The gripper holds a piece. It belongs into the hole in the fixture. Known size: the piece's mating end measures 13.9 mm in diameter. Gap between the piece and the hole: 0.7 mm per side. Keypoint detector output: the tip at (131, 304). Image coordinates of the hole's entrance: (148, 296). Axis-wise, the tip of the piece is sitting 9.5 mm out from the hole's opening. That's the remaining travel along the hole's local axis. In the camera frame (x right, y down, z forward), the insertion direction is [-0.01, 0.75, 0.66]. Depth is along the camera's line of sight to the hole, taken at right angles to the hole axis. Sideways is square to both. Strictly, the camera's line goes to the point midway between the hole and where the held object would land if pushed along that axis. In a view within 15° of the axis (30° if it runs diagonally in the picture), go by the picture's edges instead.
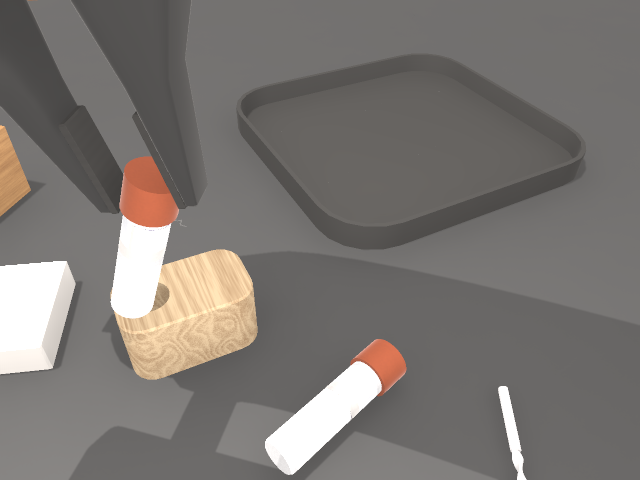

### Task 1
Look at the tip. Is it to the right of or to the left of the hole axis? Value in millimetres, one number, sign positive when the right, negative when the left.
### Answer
-6.1

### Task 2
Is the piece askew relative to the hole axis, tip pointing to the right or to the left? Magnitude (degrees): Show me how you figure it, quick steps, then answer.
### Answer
Tip at (131, 304)
50 mm back along its center line: (152, 192)
If it were straight, that would be at (93, 184)
The difference has a component of 53.6 px to the right
At about 3.69 px/mm, that's 53.6 / 3.69 = 14.5 mm
Its top leans asin(14.5 / 50) = 17° that way, so its tip points to the left
Answer: 17° left

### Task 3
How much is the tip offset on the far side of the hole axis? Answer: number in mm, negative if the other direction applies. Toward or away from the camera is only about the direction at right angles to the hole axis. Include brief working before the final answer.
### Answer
Tip at (131, 304), hole at (148, 296)
Gap along the axis ≈ 9.5 mm
Pushed straight in, it lands at (137, 322)
Its miss has a component of 21.0 px nearer to the camera
Scale that way ≈ 1.97 px/mm
Offset = 21.0 / 1.97 = 10.7 mm
Answer: -10.7
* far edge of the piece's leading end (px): (128, 290)
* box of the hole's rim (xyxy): [127, 281, 169, 312]
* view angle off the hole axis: 45°
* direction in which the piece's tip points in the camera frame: [-0.33, 0.71, 0.62]
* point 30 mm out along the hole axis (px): (131, 235)
